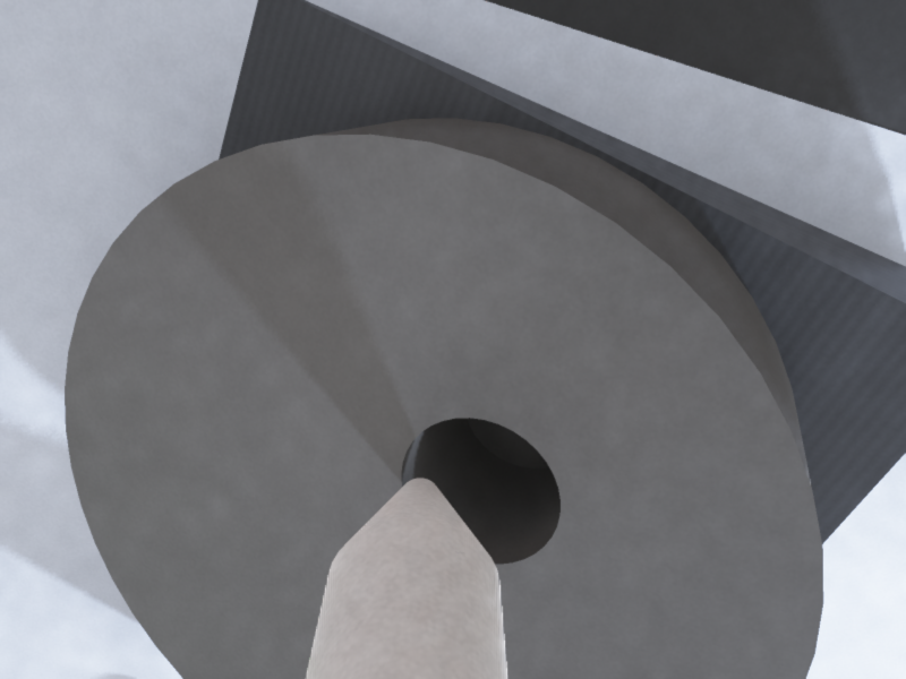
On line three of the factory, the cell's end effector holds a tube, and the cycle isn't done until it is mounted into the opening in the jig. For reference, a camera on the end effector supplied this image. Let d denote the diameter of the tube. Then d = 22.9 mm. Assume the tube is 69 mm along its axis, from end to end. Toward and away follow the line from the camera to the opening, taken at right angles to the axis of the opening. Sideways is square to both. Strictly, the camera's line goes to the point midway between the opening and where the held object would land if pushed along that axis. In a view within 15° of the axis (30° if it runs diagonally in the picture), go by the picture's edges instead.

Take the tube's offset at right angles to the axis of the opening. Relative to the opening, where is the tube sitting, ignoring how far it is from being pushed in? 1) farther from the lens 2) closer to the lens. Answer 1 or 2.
1
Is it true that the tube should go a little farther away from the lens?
No
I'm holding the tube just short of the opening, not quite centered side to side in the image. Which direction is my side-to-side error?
Leftward.
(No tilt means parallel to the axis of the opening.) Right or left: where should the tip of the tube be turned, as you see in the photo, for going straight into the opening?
right
